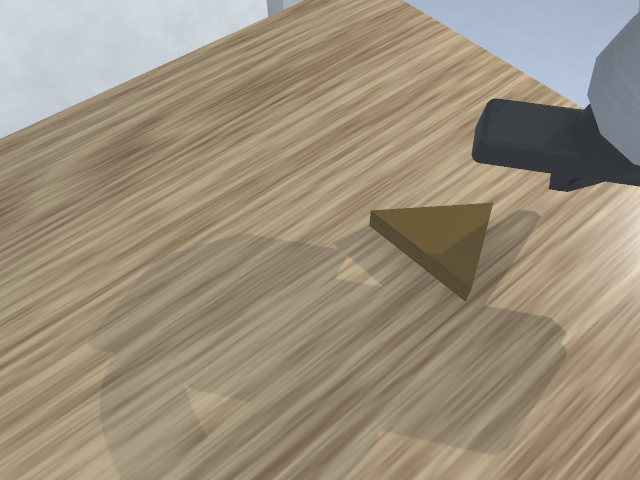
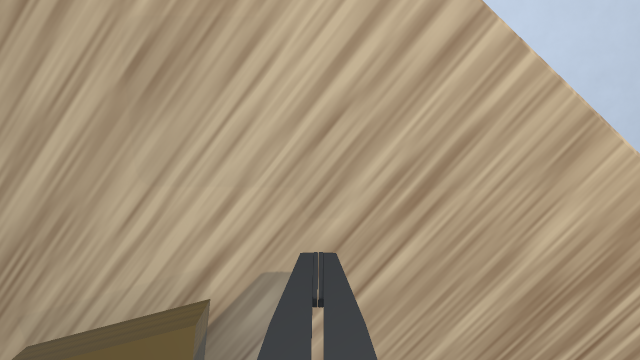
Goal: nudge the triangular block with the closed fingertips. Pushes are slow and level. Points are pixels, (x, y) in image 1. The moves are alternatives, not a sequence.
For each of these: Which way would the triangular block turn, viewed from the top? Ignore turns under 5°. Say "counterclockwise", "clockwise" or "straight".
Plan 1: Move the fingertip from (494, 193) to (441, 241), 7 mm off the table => clockwise
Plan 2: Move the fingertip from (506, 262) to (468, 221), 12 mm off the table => counterclockwise
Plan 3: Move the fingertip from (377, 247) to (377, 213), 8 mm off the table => clockwise
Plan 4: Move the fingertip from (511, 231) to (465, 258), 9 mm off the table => clockwise
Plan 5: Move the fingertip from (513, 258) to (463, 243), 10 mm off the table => straight
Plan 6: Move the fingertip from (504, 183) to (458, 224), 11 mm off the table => clockwise
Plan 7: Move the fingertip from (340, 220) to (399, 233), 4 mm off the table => clockwise
